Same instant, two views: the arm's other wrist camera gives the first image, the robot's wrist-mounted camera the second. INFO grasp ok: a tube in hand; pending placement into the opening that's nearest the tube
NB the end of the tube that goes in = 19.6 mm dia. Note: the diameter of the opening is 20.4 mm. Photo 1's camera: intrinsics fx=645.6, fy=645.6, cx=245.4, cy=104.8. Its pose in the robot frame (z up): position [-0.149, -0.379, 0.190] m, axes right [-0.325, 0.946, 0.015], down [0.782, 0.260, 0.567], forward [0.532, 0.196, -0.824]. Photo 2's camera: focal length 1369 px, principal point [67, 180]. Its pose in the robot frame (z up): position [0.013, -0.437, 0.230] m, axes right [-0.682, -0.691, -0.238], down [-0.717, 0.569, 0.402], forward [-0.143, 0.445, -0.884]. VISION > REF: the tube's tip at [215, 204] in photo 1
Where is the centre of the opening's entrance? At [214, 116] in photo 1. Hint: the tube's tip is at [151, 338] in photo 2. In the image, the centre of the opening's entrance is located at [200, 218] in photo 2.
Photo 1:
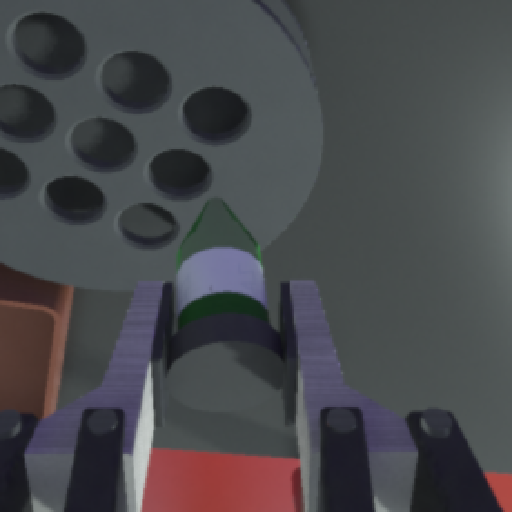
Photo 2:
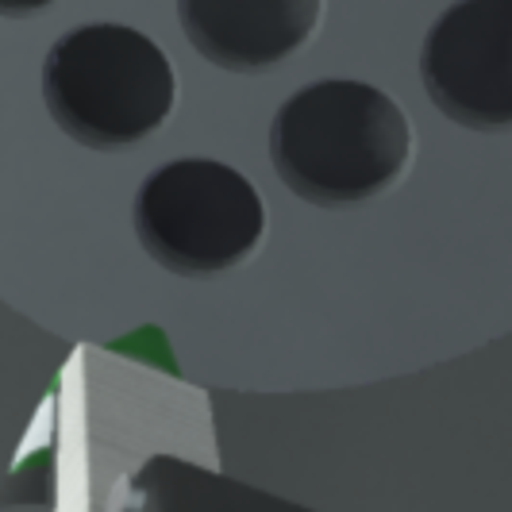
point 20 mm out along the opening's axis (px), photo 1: [213, 157]
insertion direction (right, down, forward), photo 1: [-0.01, -0.57, 0.82]
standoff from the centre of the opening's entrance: 38.1 mm
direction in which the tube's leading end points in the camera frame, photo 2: [0.27, -0.45, 0.85]
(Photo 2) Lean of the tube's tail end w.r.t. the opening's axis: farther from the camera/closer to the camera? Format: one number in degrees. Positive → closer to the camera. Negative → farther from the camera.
-4
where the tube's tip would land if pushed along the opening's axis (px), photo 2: [193, 221]
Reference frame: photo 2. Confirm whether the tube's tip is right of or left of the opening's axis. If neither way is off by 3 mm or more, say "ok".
ok
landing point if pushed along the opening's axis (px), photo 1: [218, 118]
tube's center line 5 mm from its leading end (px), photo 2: [143, 359]
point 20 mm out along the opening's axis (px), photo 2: [180, 275]
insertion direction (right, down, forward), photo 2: [0.24, -0.40, 0.88]
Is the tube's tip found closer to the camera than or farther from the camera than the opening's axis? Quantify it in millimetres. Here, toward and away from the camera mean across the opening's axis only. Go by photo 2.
farther, 0.9 mm
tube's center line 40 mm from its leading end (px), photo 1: [224, 337]
